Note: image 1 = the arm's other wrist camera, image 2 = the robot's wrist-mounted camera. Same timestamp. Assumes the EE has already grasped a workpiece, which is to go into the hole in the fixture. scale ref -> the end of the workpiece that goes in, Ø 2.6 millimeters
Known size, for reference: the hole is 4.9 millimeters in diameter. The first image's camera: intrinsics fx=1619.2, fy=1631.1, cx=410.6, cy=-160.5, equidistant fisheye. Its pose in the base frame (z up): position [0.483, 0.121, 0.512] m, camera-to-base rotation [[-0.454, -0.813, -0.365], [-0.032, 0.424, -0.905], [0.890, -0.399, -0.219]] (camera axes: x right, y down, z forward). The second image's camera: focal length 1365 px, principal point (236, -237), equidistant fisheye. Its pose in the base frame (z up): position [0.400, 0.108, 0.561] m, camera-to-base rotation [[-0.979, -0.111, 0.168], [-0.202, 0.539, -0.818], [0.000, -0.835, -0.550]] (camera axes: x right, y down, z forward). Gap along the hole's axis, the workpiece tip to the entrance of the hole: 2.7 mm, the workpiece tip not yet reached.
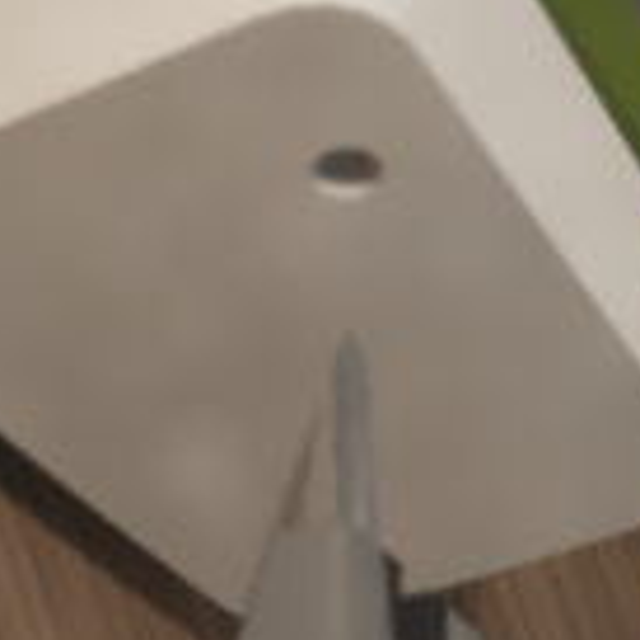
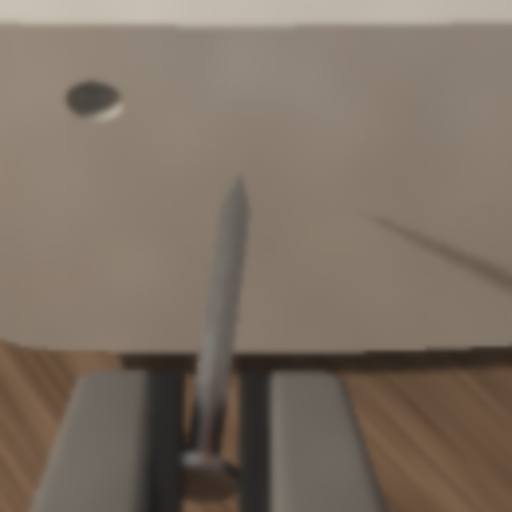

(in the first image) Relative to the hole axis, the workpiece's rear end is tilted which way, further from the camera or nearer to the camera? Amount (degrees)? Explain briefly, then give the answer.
If it were straight, the workpiece would be seen about 53° from end-on
It's seen about 47° from end-on
Its rear end leans 53 - 47 = 6° nearer to the camera, so its tip points further from the camera
Final answer: Nearer, 6°
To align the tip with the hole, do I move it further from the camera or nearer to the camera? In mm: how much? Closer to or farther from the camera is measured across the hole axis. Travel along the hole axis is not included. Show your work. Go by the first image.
The first image: tip at (348, 330), hole at (347, 172)
The second image: tip at (239, 176), hole at (94, 100)
Let g be the gap along the axis, d the offset away from the first image's camera, and s the offset to the right in the first image
s ≈ -0.3 mm
In the first image it looks 11.5 mm out along the axis: 0.73 g + 0.68 d = 11.5
In the second image it looks 13.0 mm across the axis (right is positive): 0.95 d + 0.32 s = 13.0
Solving: g = 2.9 mm, d = 13.8 mm
Final answer: Nearer, 13.8 mm
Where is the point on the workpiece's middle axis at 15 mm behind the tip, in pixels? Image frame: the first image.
(356, 493)
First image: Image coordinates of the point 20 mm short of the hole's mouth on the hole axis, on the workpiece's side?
(358, 418)
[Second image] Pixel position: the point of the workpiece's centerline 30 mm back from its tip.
(199, 477)
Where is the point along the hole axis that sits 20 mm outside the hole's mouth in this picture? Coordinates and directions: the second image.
(74, 295)
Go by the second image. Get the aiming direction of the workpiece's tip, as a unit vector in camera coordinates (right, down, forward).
[0.09, -0.51, 0.86]
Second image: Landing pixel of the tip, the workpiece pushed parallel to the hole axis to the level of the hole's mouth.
(239, 152)
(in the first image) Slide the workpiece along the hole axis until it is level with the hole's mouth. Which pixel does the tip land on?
(347, 300)
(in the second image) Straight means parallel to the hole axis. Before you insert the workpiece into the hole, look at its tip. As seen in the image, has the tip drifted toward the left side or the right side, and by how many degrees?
The right side, 6 degrees
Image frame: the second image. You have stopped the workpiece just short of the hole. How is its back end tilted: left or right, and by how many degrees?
Left, 6°
